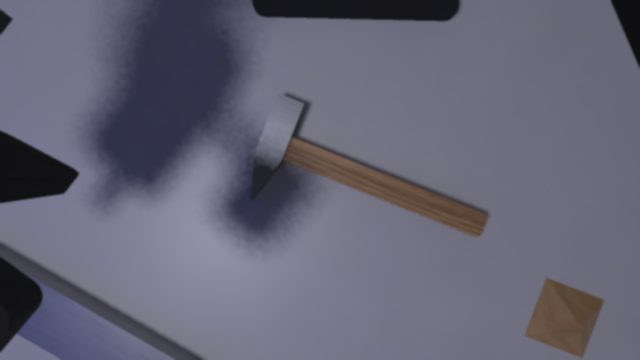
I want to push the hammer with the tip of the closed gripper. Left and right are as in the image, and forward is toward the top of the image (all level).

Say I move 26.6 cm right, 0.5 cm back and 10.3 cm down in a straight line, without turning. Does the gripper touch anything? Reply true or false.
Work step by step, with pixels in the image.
Path of the gripper's tip: (70, 181) to (494, 188)
Height above the table: 11.7 cm to 1.4 cm
Nothing is in the way.
Answer: false
